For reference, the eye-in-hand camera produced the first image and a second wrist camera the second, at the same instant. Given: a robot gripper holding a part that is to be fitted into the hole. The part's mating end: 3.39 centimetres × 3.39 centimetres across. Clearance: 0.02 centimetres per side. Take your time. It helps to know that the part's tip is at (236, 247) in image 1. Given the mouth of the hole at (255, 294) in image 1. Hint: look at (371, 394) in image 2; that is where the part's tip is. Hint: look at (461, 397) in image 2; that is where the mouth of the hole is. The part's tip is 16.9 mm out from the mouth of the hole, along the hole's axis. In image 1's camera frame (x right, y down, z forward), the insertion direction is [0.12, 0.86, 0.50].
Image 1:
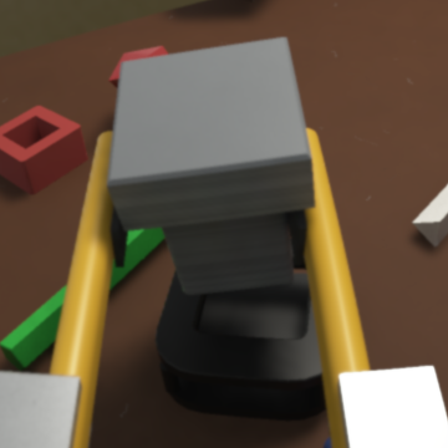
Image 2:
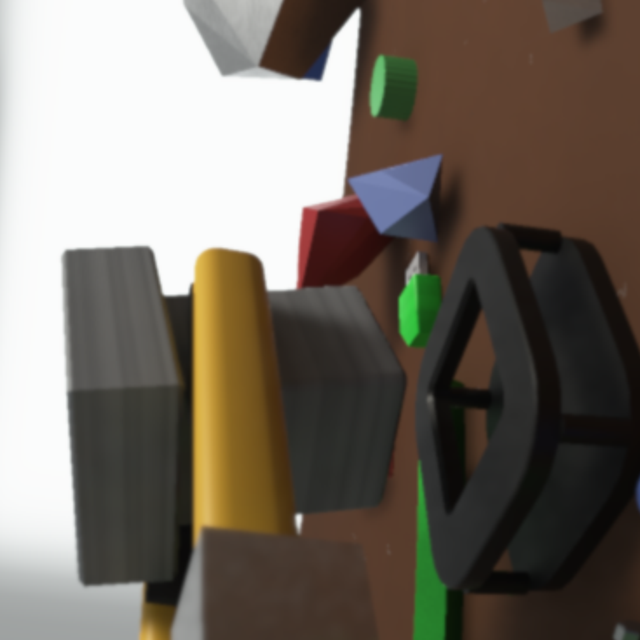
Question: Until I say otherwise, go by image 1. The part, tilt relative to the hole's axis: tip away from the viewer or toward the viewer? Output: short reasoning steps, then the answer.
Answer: Tip at (236, 247)
50 mm back along its center line: (211, 134)
If it were straight, that would be at (223, 114)
The difference has a component of 16.7 px toward the viewer
At about 2.02 px/mm, that's 16.7 / 2.02 = 8.3 mm
Its back end leans asin(8.3 / 50) = 10° that way, so its tip points away from the viewer
Answer: Away
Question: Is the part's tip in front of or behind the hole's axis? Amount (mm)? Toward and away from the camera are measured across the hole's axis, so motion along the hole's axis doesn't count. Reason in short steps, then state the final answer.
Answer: Image 1: tip at (236, 247), hole at (255, 294)
Image 2: tip at (371, 394), hole at (461, 397)
Let g be the gap along the axis, d the offset away from image 1's camera, and s the offset to the right in image 1
s ≈ -5.1 mm
In image 1 it looks 15.3 mm out along the axis: 0.67 g + 0.74 d + 0.01 s = 15.3
In image 2 it looks 18.4 mm out along the axis: 0.95 g + 0.26 d - 0.19 s = 18.4
Solving: g = 16.8 mm, d = 5.5 mm
Answer: Behind, 5.5 mm
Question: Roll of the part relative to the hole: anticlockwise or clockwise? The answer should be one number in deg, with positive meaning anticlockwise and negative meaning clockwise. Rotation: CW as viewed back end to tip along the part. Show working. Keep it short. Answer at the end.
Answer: Across its tip, its midline runs from (187, 253) to (285, 240)
Matched to the hole, that would run from (187, 245) to (285, 248)
So it's rolled about 11° anticlockwise
Answer: 11
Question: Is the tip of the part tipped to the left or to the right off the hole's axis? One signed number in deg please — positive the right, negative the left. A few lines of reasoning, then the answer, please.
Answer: Tip at (236, 247)
50 mm back along its center line: (211, 134)
If it were straight, that would be at (223, 114)
The difference has a component of 13.1 px to the left
At about 3.74 px/mm, that's 13.1 / 3.74 = 3.5 mm
Its back end leans asin(3.5 / 50) = 4° that way, so its tip points to the right
Answer: 4
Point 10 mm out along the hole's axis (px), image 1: (254, 273)
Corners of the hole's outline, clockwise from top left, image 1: (213, 255), (311, 259), (303, 337), (193, 330)
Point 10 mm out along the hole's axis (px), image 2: (413, 393)
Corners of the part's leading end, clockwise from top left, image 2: (359, 288), (408, 378), (381, 503), (341, 408)
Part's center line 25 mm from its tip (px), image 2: (251, 403)
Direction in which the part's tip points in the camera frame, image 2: [0.99, -0.05, 0.10]
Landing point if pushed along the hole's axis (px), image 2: (449, 401)
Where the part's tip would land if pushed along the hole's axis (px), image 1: (239, 283)
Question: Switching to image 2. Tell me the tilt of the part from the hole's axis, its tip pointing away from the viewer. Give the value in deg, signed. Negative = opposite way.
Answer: 5
